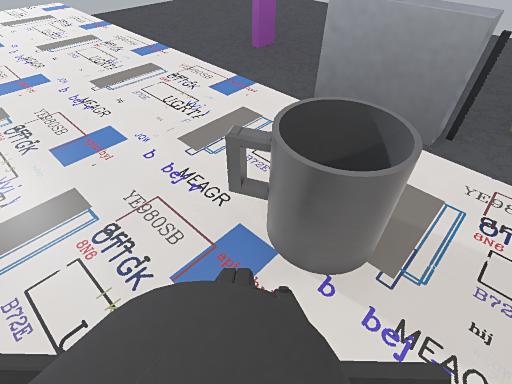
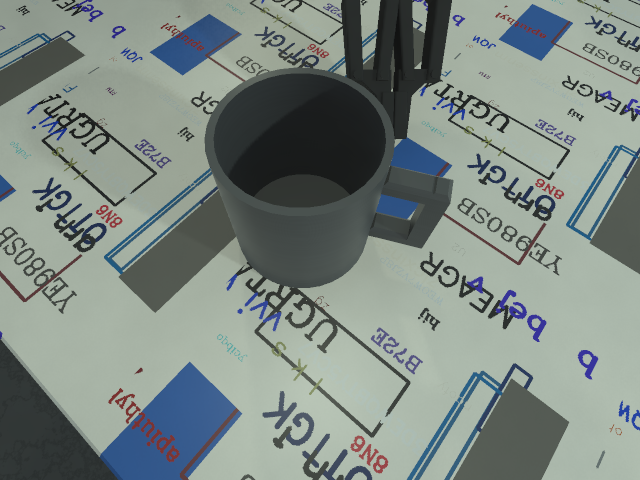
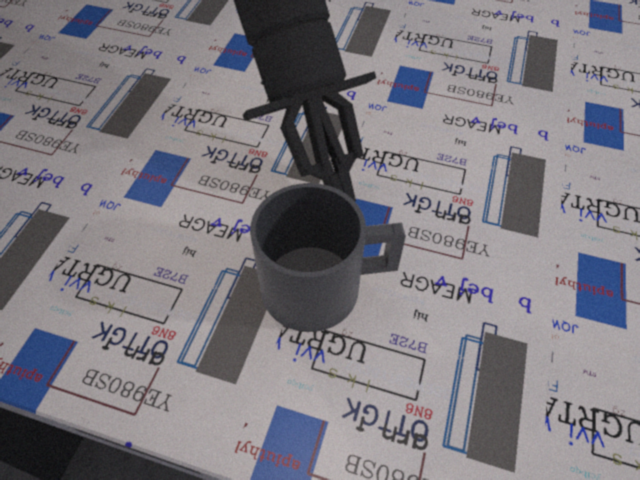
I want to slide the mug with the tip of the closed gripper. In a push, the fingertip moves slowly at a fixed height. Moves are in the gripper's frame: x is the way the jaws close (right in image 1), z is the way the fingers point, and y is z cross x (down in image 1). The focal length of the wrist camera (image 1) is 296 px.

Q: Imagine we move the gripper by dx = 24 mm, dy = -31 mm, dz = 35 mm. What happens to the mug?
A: It slides, and turns clockwise by about 15° (seen from above).

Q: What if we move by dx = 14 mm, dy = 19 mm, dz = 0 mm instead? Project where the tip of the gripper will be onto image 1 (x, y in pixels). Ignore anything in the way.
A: [261, 317]

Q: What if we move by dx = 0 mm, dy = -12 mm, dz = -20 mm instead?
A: [234, 269]
